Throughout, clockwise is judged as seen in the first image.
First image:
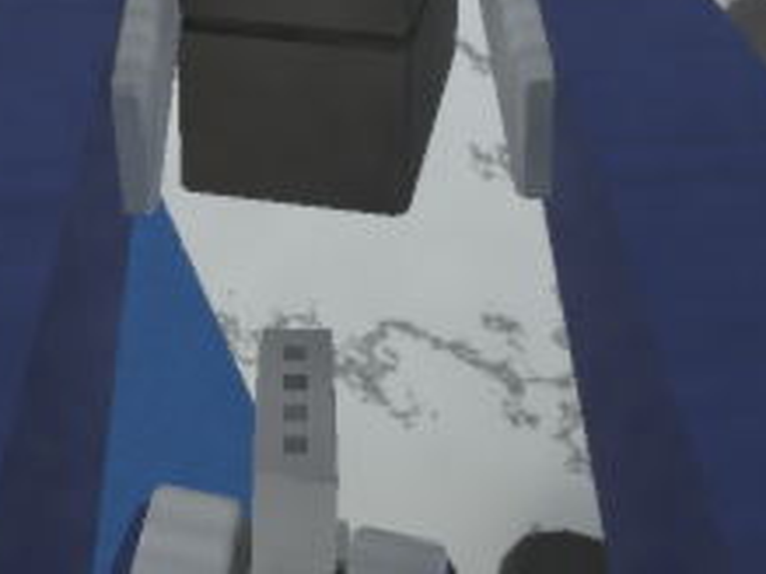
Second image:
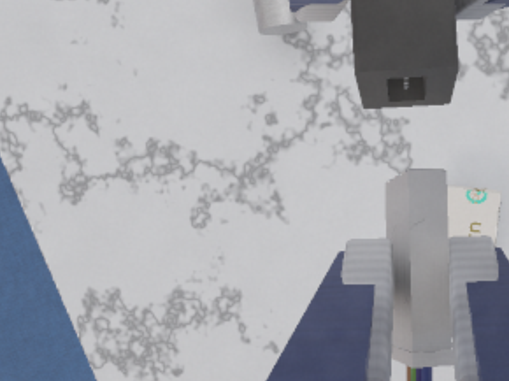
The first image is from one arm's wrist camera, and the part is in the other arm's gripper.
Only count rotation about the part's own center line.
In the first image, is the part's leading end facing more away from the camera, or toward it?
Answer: Toward
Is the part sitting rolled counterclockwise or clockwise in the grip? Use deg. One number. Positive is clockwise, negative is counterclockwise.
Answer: -15
